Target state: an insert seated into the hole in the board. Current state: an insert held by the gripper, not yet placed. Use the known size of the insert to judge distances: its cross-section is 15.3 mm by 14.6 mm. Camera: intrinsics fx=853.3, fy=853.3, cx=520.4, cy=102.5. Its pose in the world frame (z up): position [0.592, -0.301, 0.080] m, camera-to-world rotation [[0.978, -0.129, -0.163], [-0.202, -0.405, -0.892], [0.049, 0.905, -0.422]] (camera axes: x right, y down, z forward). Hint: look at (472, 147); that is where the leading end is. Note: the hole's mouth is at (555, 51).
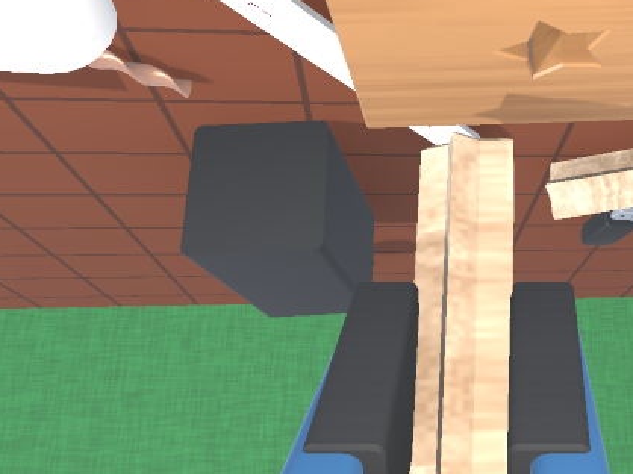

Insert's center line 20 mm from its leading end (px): (469, 272)
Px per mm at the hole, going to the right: 7.0
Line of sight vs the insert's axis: 69°
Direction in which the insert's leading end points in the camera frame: [0.00, -0.91, 0.40]
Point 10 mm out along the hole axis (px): (559, 115)

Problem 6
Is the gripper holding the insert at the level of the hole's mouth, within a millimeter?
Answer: No
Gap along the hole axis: 6.8 mm
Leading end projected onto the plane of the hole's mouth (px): (471, 108)

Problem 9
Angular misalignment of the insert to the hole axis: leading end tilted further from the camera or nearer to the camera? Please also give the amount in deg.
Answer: 1° nearer

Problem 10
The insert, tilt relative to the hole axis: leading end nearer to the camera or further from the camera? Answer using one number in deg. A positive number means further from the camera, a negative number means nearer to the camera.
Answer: -1

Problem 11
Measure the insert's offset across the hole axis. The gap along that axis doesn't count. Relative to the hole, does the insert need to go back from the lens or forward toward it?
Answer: Forward toward the lens, 18.0 mm.

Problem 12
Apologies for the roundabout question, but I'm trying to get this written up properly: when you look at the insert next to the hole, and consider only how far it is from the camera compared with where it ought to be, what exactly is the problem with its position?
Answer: It's too far from the camera

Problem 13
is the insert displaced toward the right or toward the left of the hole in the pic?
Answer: toward the left

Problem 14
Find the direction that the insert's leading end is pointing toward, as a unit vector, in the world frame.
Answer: [0.05, 0.01, -1.00]

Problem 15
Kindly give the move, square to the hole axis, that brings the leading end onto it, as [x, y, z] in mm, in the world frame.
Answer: [16.2, 15.1, 0.0]

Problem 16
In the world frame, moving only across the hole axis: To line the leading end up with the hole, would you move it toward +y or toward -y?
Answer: +y

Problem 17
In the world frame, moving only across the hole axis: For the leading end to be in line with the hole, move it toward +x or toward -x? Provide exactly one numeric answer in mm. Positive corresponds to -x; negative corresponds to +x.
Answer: -16.2
